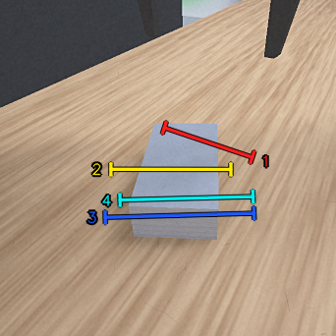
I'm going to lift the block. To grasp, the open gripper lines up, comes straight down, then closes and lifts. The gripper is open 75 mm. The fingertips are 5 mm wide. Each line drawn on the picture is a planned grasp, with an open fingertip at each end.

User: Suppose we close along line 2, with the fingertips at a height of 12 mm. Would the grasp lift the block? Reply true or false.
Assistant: true
